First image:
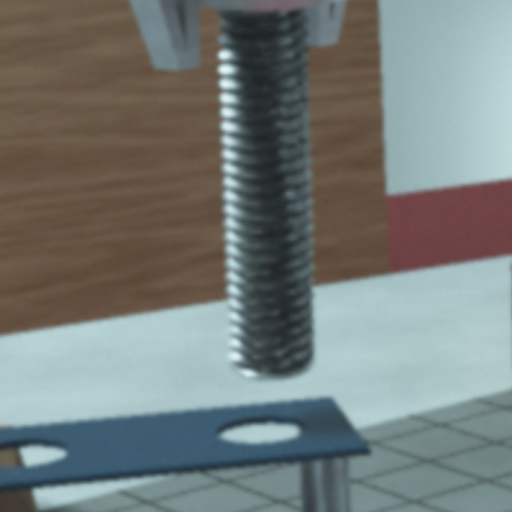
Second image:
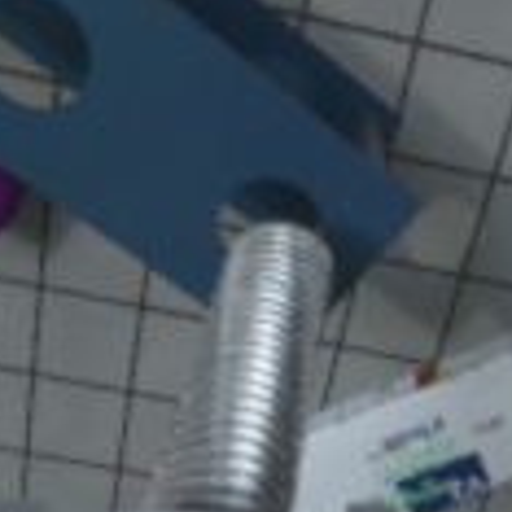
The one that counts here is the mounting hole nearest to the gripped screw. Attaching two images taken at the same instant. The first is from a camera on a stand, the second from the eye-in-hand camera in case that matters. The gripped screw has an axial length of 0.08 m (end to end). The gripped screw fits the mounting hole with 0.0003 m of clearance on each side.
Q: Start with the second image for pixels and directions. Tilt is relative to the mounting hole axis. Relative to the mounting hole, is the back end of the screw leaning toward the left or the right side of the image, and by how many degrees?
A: Toward the left side, 4 degrees

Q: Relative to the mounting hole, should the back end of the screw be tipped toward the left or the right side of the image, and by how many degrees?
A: Toward the right side, 4 degrees

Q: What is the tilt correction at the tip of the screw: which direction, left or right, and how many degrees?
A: Left, 4°

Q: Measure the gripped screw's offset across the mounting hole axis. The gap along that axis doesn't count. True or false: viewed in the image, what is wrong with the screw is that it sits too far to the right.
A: True

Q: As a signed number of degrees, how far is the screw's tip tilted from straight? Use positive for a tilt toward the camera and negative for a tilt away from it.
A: +7°

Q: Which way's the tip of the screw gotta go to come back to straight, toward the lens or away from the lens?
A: Away
